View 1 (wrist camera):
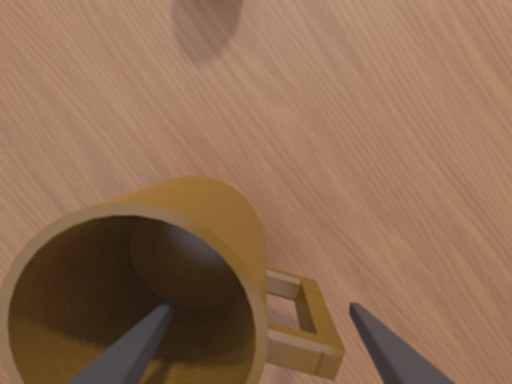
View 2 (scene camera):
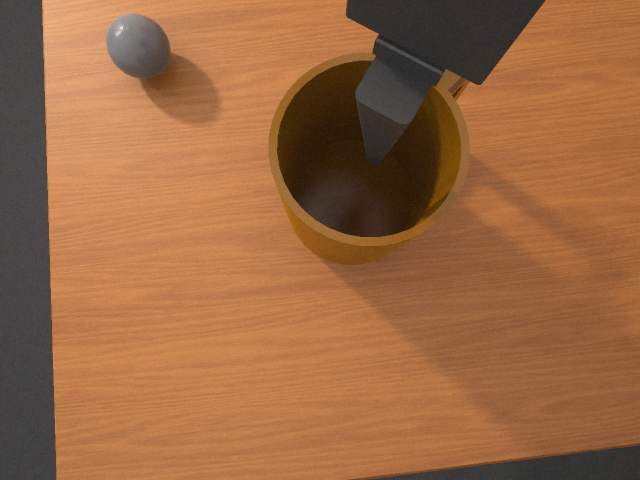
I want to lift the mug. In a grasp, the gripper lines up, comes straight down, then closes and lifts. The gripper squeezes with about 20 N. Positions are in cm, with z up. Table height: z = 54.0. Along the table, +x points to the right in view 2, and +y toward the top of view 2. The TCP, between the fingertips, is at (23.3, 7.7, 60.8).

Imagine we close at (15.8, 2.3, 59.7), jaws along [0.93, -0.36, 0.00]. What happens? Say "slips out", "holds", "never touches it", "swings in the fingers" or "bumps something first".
bumps something first
